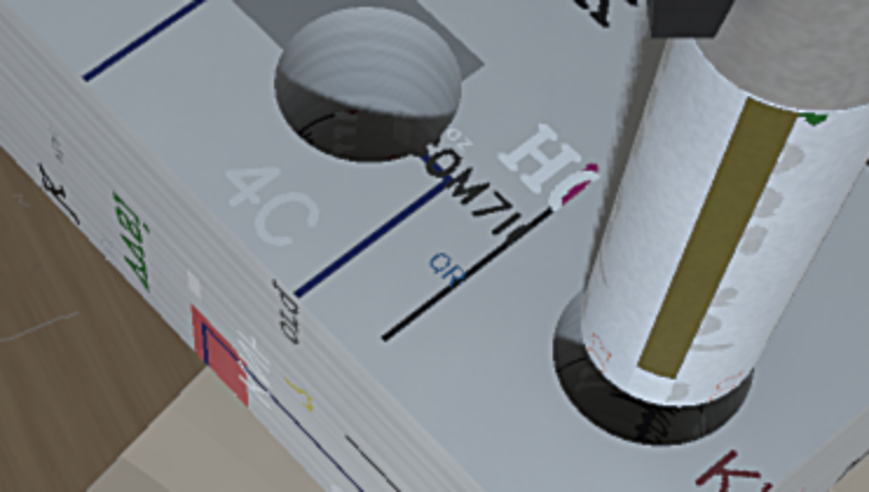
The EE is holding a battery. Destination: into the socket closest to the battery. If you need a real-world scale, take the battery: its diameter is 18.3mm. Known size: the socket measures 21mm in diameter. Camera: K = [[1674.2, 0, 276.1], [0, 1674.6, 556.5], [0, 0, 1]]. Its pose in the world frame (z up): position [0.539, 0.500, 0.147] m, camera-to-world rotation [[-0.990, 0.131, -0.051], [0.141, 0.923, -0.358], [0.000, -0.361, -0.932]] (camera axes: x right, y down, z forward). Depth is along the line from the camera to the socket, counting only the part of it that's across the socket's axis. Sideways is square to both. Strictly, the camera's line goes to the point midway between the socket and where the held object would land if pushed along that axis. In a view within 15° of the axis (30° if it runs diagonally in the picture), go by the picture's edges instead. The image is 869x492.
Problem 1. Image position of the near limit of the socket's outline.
(616, 437)
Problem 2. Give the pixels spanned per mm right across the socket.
9.7
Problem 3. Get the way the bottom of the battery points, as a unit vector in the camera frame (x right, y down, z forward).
[0.01, 0.36, 0.93]
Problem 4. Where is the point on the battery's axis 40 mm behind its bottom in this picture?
(778, 76)
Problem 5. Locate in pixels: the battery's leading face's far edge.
(701, 255)
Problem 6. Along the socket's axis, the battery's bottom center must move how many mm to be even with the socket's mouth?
6.1 mm
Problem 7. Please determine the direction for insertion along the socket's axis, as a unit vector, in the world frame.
[0.00, 0.00, -1.00]
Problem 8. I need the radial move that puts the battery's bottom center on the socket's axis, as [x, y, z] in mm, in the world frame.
[0.5, -0.1, 0.0]
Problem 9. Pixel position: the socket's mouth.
(653, 355)
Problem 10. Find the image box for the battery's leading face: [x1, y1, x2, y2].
[580, 248, 760, 407]
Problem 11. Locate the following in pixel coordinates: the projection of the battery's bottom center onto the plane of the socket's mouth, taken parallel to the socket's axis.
(657, 355)
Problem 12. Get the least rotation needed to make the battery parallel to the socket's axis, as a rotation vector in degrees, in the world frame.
[0, 0, 0]
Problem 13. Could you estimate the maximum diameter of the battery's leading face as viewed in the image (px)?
183 px
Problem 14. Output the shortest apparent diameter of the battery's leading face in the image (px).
156 px
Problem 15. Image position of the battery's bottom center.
(670, 326)
